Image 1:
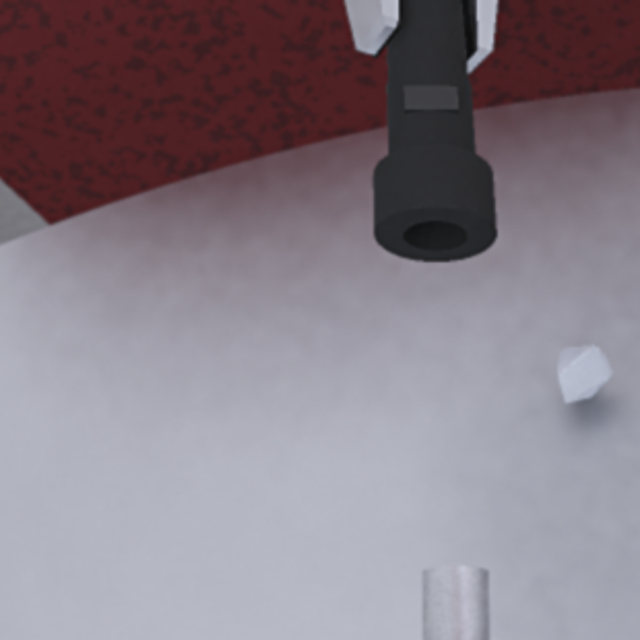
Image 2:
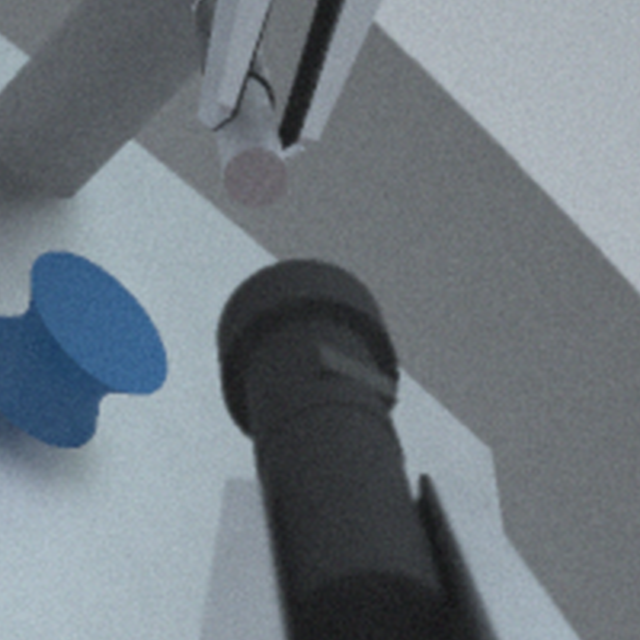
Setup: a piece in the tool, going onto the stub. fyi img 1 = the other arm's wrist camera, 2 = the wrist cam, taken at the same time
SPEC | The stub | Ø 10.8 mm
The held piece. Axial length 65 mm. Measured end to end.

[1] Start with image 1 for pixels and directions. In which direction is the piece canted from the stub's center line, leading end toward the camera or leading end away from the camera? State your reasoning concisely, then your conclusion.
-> Leading end at [435, 236]
50 mm back along its center line: [425, 28]
If it were straight, that would be at [418, 37]
The difference has a component of 8.2 px toward the camera
At about 3.29 px/mm, that's 8.2 / 3.29 = 2.5 mm
Its rear end leans asin(2.5 / 50) = 3° that way, so its leading end points away from the camera
Final answer: away
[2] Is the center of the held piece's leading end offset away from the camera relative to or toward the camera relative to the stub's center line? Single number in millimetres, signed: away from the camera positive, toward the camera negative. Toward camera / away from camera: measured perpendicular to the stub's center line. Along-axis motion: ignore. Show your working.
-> Image 1: leading end at [435, 236], stub at [455, 572]
Image 2: leading end at [300, 336], stub at [256, 178]
Let g be the gap along the axis, d the offset away from image 1's camera, and s the offset to the right in image 1
s ≈ -0.7 mm
In image 1 it looks 59.4 mm out along the axis: 0.98 g - 0.18 d = 59.4
In image 2 it looks 20.7 mm out along the axis: 0.36 g + 0.7 d - 0.62 s = 20.7
Solving: g = 60.2 mm, d = -2.0 mm
Final answer: -2.0
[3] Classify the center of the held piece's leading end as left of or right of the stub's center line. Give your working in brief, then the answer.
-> Leading end at [435, 236], stub at [455, 572]
Gap along the axis ≈ 60.0 mm
Pushed straight on, it lands at [450, 570]
Its miss has a component of 4.5 px left
Scale that way ≈ 6.35 px/mm
Offset = 4.5 / 6.35 = 0.7 mm
Final answer: left
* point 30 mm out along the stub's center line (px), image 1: [449, 394]
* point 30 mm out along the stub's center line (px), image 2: [270, 250]
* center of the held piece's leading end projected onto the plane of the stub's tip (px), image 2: [265, 171]
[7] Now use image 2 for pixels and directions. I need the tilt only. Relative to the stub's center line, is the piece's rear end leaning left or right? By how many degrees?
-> right, 1 degree
